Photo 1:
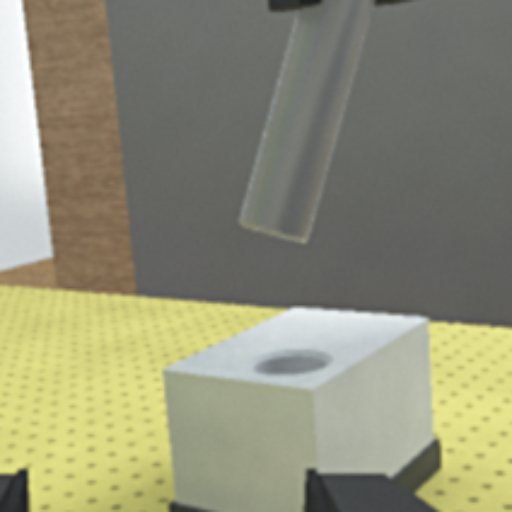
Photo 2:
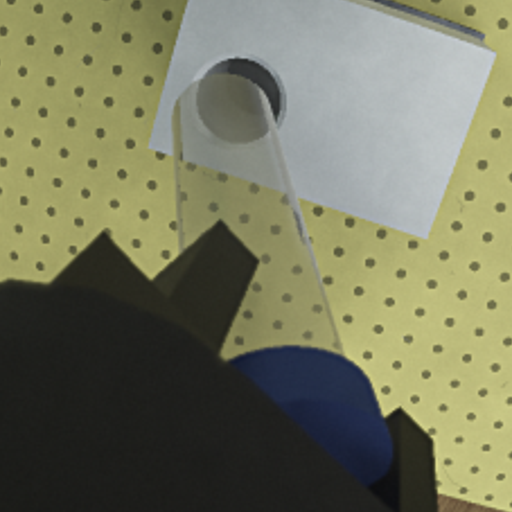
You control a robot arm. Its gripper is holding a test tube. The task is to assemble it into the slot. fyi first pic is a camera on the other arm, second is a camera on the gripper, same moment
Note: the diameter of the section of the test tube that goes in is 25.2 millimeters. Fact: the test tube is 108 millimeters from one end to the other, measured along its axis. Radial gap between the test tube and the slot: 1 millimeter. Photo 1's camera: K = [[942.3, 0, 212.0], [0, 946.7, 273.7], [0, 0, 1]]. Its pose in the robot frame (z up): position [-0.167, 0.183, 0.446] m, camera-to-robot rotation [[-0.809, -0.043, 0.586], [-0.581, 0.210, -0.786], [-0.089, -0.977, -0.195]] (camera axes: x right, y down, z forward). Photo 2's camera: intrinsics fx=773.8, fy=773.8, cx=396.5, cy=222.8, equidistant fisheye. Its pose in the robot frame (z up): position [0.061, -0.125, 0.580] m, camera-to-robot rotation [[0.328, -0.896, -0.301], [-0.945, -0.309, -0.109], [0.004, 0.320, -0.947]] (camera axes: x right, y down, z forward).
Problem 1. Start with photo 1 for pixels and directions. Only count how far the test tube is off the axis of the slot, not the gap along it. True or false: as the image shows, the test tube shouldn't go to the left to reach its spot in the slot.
True
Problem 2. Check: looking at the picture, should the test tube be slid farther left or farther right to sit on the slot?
Farther right
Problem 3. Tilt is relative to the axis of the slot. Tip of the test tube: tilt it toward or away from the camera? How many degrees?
Away, 11°
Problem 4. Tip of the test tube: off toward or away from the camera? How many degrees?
Toward, 11°
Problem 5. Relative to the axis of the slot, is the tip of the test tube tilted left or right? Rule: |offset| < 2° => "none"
left
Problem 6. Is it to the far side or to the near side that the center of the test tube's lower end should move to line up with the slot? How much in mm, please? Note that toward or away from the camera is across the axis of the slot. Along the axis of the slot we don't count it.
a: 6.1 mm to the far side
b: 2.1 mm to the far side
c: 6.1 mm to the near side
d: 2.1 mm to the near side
c
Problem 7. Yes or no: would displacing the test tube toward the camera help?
Yes
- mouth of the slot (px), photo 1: x=289, y=361
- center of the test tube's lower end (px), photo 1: x=272, y=233
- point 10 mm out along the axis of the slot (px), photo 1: x=287, y=334
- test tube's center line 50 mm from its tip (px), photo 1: x=310, y=97
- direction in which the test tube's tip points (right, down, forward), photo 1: [-0.27, 0.96, 0.02]
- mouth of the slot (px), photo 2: x=236, y=102
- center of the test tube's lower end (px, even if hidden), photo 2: x=221, y=117
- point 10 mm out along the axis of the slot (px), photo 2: x=230, y=108
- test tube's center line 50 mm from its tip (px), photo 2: x=241, y=234
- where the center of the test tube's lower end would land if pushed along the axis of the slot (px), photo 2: x=253, y=89
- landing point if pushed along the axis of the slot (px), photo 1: x=282, y=357
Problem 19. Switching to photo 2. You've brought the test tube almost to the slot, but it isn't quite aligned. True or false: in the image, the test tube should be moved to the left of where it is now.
True
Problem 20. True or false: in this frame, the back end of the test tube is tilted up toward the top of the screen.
False
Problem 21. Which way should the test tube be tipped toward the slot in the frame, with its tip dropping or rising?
dropping
